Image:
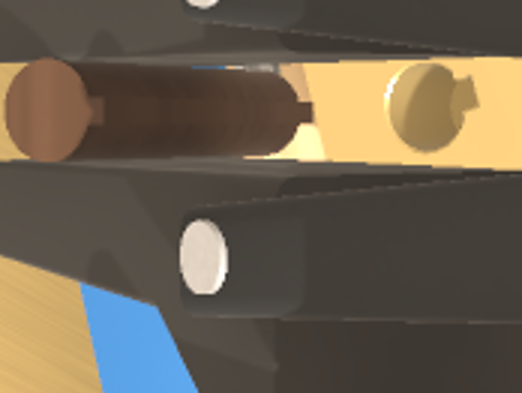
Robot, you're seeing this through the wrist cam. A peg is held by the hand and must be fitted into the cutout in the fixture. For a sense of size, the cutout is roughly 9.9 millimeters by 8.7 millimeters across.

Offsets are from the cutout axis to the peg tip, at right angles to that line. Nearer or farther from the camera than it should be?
farther
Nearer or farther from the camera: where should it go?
nearer
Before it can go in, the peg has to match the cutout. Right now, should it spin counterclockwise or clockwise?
counterclockwise
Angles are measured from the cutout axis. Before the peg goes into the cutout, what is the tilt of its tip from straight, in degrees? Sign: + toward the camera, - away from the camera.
-8°
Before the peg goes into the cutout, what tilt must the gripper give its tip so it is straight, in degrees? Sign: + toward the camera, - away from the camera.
+8°
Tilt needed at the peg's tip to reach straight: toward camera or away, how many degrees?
Toward, 8°
